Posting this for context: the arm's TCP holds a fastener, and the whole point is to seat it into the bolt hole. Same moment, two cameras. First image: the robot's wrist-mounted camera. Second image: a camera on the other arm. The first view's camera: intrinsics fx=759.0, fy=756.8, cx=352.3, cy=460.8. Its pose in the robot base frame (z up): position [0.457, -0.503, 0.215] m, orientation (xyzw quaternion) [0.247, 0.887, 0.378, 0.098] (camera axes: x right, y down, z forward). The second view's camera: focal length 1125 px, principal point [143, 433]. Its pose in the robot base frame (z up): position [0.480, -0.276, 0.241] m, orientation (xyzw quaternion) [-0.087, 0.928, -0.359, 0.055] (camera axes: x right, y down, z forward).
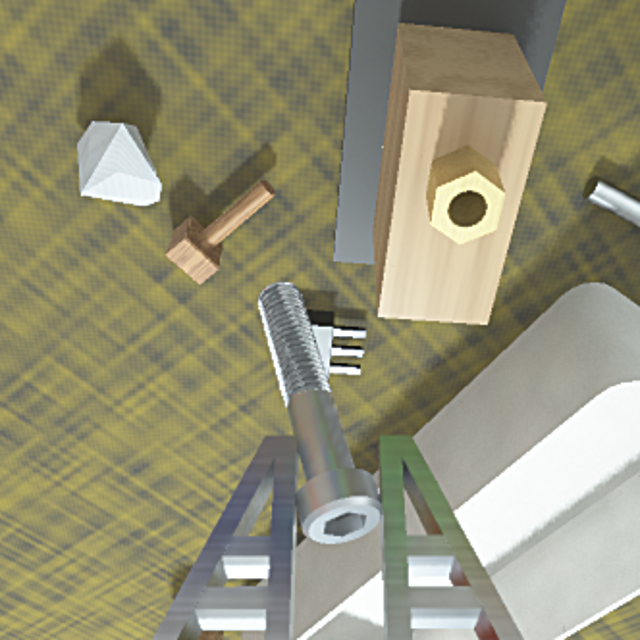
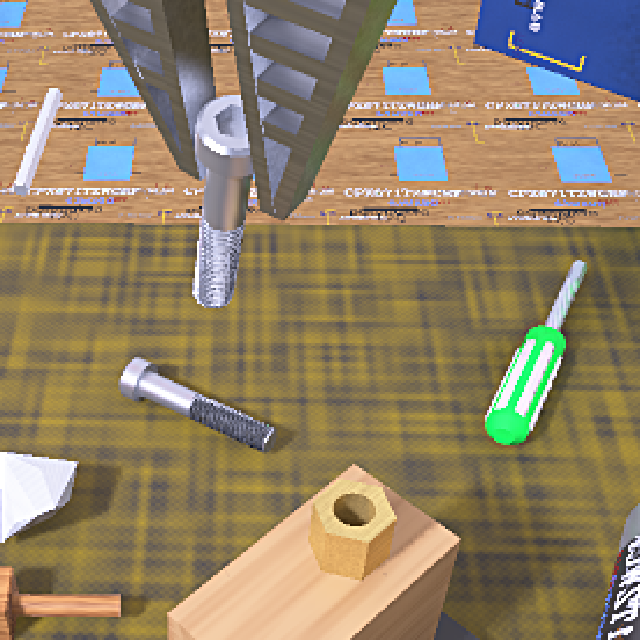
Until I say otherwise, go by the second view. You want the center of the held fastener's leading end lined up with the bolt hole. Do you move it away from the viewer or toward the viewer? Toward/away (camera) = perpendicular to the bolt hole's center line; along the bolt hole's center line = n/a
toward
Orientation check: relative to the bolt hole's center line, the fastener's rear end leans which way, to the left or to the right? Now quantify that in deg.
right, 6°
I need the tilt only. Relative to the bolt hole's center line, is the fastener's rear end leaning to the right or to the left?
right
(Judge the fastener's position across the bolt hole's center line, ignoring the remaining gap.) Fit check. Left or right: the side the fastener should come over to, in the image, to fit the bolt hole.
Right
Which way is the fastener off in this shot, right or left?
It's off to the left.
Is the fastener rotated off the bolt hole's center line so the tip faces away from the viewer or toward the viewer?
away
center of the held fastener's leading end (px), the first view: [279, 296]
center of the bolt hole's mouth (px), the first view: [467, 209]
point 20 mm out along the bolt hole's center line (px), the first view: [479, 258]
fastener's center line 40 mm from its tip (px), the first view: [331, 477]
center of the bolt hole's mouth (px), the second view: [354, 509]
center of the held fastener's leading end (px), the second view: [213, 292]
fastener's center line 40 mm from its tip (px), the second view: [231, 157]
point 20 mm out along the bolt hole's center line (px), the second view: [364, 442]
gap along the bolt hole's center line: 34.9 mm
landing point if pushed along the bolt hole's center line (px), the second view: [212, 415]
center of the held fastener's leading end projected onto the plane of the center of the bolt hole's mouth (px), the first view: [288, 203]
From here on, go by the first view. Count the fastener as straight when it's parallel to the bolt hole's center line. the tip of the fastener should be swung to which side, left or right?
right
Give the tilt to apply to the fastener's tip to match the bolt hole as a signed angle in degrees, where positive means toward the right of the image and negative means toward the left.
+13°
